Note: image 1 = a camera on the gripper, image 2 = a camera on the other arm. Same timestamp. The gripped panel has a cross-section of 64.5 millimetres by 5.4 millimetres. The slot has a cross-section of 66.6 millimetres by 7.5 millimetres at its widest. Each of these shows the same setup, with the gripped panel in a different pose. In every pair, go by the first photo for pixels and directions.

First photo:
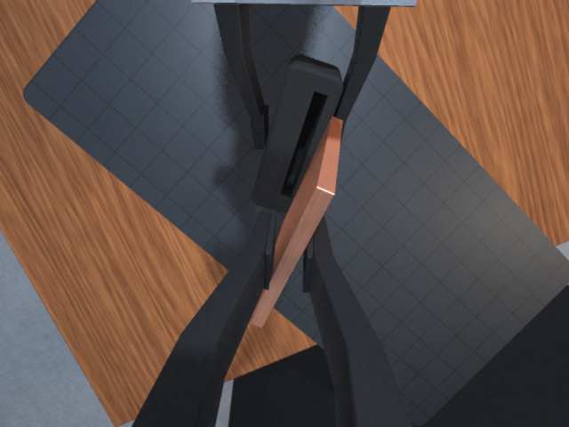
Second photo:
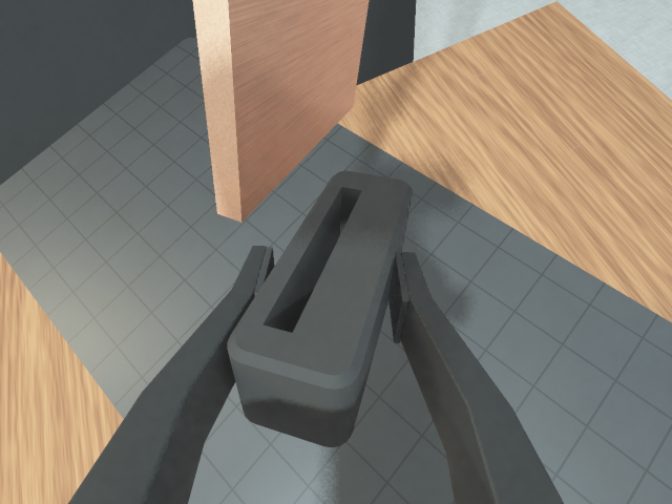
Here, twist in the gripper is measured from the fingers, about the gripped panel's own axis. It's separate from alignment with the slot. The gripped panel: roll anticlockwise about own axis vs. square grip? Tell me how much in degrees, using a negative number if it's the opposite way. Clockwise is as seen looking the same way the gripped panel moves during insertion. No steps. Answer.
-18

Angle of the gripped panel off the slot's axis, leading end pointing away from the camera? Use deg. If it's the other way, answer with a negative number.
3
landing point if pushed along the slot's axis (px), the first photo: [311, 152]

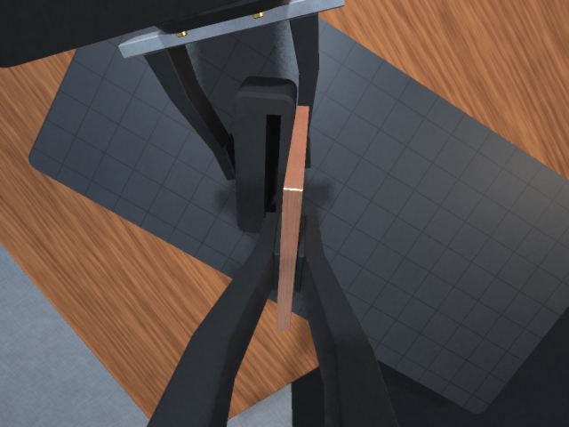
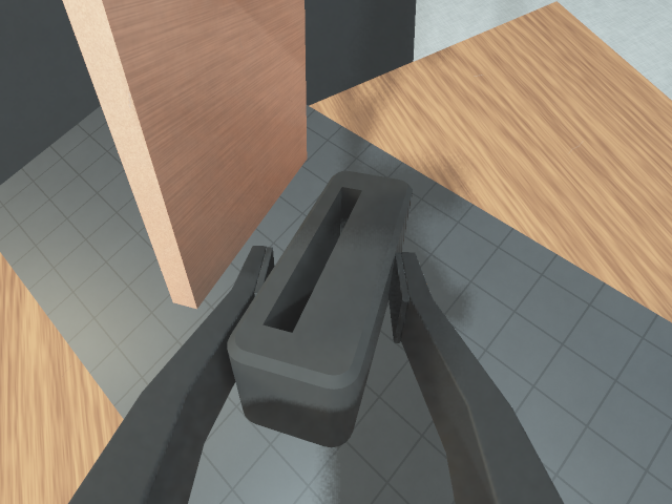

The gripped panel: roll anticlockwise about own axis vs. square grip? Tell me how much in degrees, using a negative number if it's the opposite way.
0

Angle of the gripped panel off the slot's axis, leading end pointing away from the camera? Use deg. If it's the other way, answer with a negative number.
1
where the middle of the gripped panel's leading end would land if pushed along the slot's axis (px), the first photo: [298, 156]

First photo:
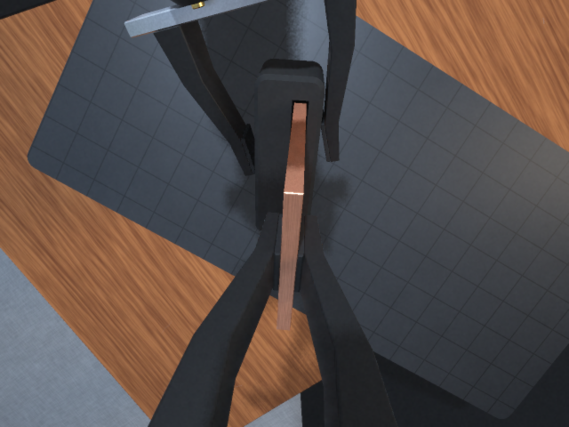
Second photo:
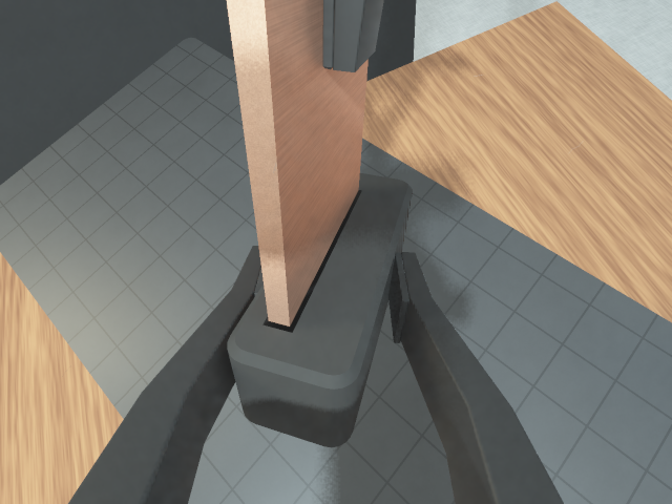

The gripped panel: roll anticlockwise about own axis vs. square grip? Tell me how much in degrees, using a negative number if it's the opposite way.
0

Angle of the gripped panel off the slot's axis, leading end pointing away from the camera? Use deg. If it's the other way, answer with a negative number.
0
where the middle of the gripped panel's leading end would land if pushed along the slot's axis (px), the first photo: [295, 166]

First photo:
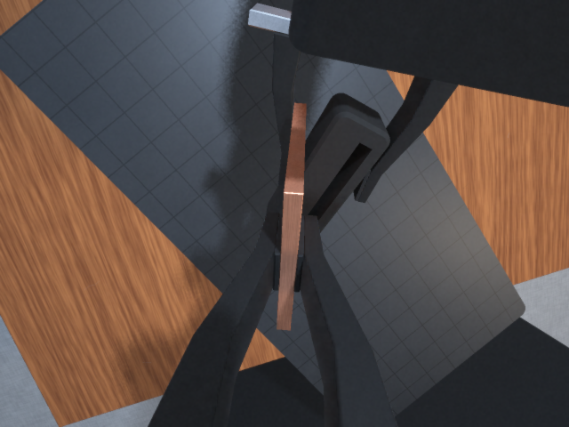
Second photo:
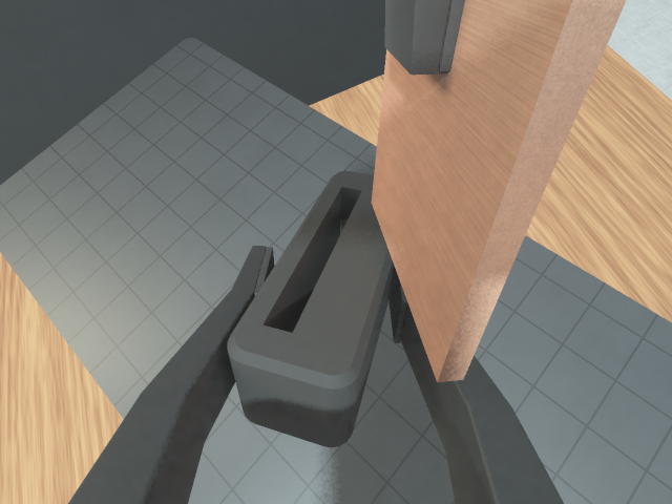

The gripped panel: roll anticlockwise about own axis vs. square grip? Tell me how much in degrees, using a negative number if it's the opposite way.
0

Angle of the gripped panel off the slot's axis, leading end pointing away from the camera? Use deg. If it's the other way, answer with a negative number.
0
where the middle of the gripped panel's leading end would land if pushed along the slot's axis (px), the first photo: [295, 162]

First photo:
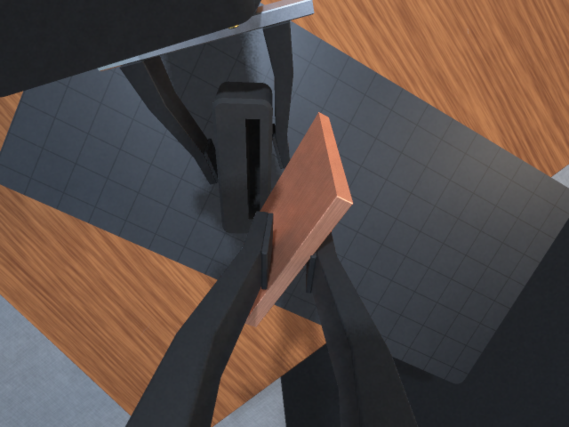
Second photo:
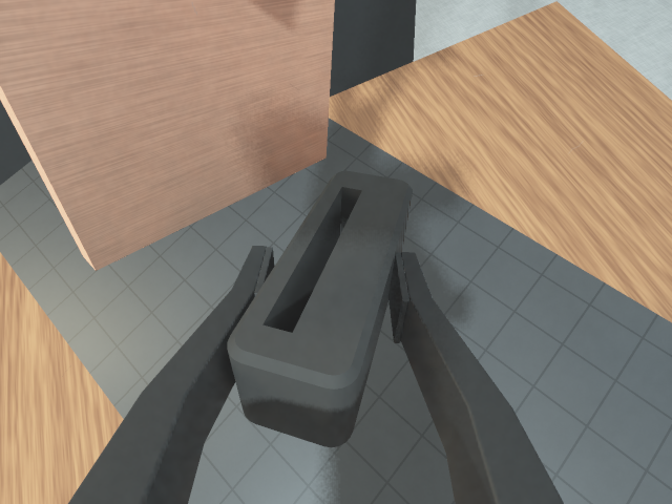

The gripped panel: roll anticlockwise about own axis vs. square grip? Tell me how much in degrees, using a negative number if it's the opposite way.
-25

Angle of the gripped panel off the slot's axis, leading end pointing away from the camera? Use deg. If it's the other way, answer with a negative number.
3
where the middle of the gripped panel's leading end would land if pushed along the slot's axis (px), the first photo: [288, 151]
